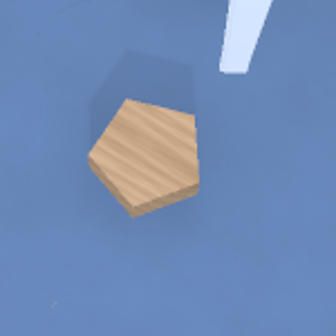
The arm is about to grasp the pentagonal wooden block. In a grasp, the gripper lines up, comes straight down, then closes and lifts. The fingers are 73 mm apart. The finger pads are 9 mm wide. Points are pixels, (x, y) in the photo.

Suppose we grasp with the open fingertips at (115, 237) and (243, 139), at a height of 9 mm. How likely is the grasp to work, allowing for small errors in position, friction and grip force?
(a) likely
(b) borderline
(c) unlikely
b
